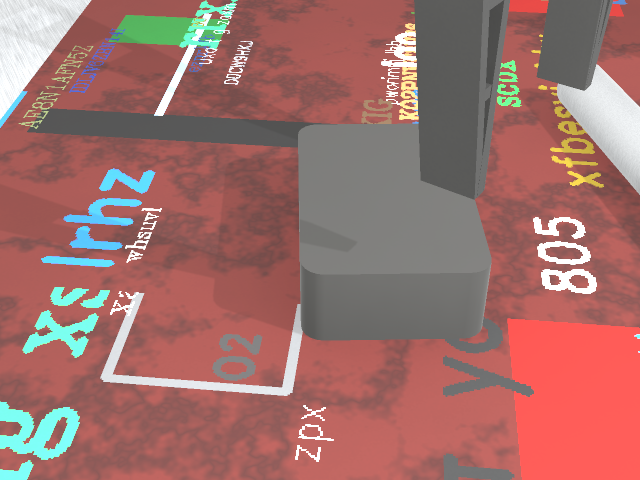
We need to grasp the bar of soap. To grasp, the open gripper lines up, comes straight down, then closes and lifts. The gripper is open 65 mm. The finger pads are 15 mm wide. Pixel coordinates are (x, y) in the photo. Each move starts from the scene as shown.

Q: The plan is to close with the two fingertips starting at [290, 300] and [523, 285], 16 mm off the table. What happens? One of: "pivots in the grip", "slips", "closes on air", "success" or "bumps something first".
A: success

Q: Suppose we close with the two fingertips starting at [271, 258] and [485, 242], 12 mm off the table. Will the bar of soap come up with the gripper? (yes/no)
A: yes

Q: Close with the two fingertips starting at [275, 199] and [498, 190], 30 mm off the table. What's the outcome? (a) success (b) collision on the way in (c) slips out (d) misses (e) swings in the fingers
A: d
